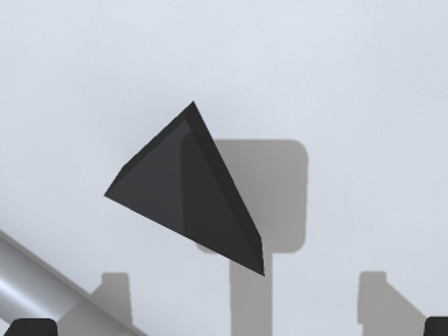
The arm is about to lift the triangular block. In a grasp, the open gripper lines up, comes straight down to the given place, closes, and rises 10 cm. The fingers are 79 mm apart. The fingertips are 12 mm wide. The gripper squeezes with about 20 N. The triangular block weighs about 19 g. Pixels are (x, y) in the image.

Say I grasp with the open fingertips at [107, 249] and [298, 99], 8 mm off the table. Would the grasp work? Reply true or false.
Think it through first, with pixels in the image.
Way in: clear.
The fingers overlap it by 18 mm from their tips.
Width at the pads: 24 mm
Once gripped, the pads press on it about 20° from head-on.
Weight: about 19 g
Center of mass: [190, 184], 1 mm horizontally from the middle of where it's gripped
The pads can hold that.
Answer: true
